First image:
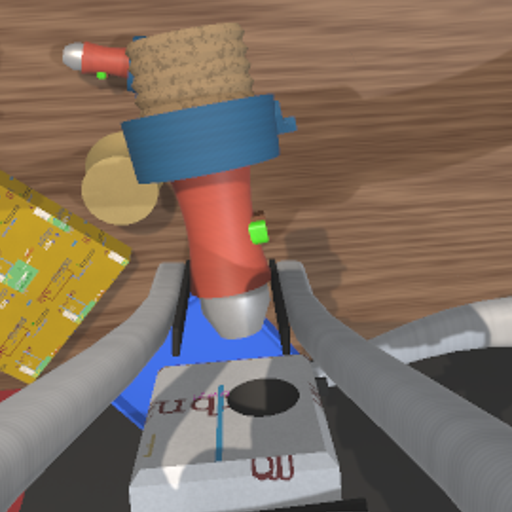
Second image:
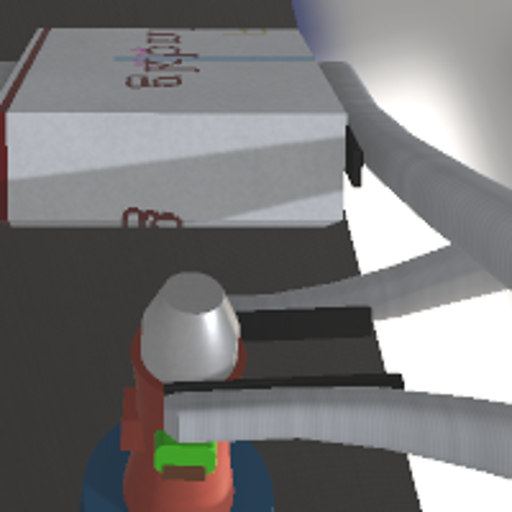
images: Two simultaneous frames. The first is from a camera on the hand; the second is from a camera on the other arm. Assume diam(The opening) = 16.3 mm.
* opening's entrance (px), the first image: (263, 396)
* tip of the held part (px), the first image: (241, 330)
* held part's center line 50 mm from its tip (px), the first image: (195, 98)
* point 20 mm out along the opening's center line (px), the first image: (255, 310)
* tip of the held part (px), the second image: (193, 292)
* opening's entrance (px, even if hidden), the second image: (156, 188)
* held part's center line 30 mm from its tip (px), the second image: (180, 458)
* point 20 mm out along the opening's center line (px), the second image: (156, 319)
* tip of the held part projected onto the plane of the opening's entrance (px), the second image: (194, 176)
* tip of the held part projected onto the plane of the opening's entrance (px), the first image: (248, 411)
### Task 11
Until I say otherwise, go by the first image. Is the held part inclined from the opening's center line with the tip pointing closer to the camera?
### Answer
yes
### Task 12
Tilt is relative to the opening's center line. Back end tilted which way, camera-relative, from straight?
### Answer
Away from the camera.
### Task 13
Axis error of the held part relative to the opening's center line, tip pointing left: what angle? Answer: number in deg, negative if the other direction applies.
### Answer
-6
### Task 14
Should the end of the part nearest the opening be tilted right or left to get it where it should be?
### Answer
left
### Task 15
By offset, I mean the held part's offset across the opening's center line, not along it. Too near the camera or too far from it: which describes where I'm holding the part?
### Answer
Too near the camera.
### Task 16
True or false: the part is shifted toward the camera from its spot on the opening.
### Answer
True
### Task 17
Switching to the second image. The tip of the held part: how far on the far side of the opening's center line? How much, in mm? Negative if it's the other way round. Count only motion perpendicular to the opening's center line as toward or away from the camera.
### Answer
3.6
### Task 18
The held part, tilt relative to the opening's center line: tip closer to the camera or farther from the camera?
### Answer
closer
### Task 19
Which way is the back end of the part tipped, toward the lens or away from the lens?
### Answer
Away from the lens
